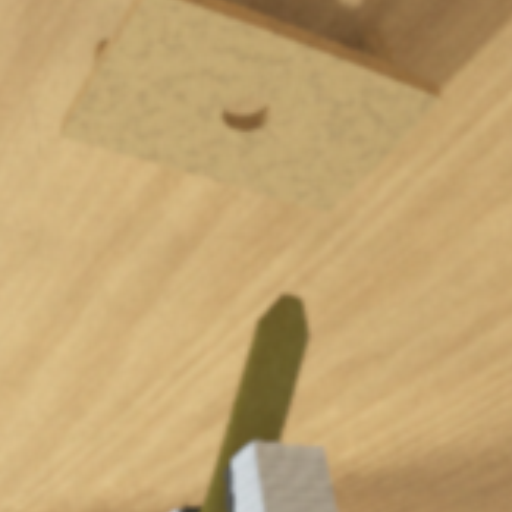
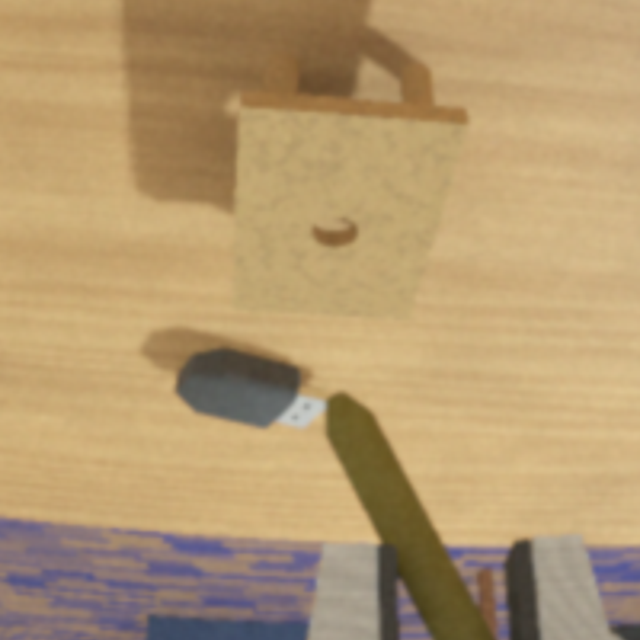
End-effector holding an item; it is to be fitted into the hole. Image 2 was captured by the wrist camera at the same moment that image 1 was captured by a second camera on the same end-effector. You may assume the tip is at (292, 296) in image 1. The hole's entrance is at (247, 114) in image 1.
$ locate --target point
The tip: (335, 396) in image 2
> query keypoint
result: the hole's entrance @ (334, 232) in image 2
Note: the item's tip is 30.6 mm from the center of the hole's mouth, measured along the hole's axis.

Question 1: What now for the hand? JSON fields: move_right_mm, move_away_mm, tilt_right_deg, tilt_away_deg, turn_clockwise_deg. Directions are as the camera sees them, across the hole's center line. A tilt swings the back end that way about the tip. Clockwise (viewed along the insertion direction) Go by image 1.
{"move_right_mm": -3.0, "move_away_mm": -1.6, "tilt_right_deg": 22, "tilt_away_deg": -18, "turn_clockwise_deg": 0}
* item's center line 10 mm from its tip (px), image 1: (271, 371)
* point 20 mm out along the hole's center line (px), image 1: (260, 225)
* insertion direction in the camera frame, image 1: [-0.02, -0.80, 0.60]
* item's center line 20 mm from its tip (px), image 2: (404, 529)
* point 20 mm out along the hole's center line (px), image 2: (335, 342)
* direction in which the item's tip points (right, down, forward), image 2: [-0.45, -0.81, 0.39]
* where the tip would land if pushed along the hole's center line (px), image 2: (334, 218)
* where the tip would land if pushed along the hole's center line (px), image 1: (268, 118)
